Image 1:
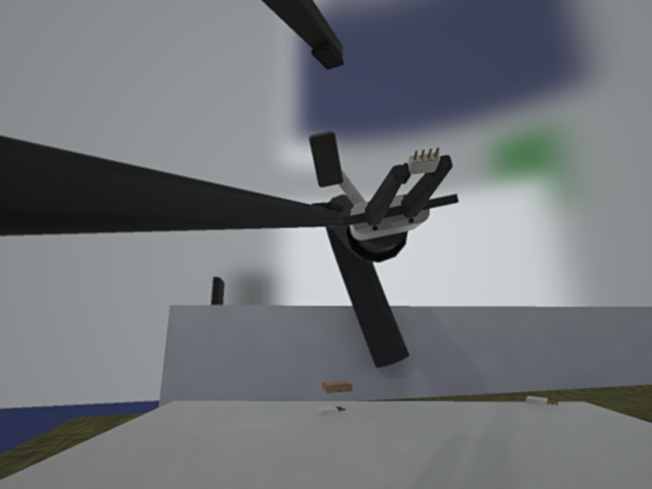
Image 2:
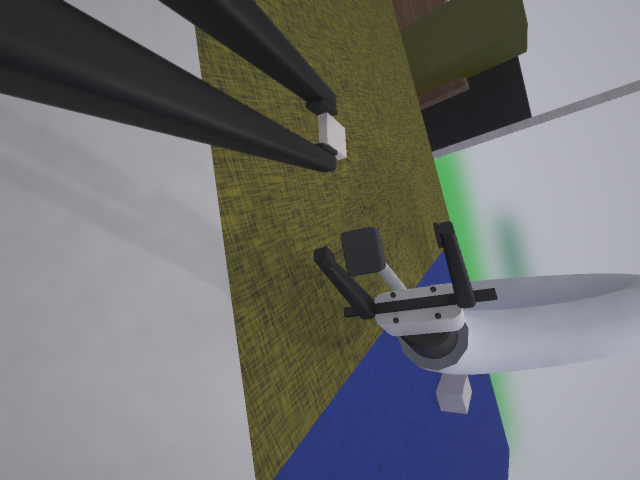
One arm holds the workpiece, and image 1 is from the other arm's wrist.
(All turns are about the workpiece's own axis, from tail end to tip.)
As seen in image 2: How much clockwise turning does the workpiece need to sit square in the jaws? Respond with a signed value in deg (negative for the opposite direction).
+7
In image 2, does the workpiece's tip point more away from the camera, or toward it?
away
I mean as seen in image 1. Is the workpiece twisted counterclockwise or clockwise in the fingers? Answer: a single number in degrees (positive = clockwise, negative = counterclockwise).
+7
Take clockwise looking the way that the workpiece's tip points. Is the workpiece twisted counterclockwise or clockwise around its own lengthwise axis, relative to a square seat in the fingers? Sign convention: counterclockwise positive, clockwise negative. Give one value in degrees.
+7
